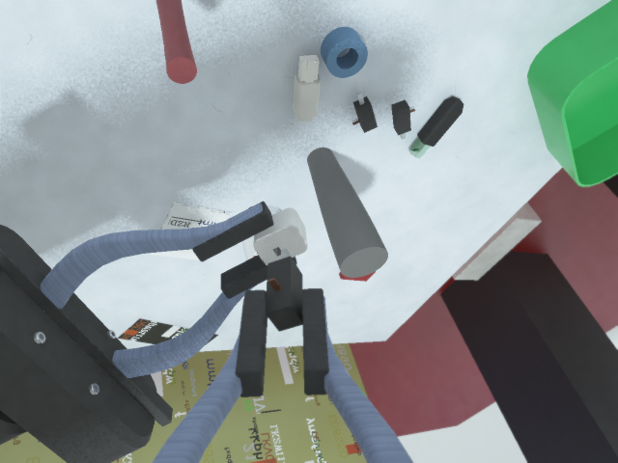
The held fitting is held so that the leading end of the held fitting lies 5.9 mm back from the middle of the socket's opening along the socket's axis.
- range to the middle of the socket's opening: 19.7 cm
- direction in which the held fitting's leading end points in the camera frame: [-0.03, -0.65, 0.76]
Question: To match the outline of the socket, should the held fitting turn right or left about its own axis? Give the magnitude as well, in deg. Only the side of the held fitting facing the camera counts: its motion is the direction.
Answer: Unclear from this view: somewhere between 19° left and 14° right. I'd look again from closer, or from another side.
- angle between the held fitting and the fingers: 4°
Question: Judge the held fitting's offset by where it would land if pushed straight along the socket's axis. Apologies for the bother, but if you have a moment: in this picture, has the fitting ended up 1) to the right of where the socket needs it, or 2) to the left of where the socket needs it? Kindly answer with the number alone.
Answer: 1
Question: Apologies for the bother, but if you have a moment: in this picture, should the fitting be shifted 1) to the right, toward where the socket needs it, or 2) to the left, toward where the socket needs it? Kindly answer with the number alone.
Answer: 2
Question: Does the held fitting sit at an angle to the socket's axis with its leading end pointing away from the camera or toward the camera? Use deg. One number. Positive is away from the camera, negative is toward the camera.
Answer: -11
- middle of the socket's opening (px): (277, 251)
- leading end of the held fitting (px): (285, 251)
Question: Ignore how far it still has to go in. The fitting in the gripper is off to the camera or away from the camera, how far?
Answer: To the camera, 3.5 mm.
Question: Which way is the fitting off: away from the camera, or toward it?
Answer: toward
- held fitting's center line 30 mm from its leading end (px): (284, 309)
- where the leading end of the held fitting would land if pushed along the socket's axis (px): (285, 244)
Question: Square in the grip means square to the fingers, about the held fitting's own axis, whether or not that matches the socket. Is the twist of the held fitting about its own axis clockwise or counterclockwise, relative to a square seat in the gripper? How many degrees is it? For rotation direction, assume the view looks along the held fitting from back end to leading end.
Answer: Can't tell exactly from this view: probably between 2° clockwise and 30° counterclockwise. I'd look again from closer, or from another side.
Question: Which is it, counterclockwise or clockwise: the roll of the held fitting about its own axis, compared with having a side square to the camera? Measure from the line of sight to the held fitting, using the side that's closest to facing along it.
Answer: counterclockwise
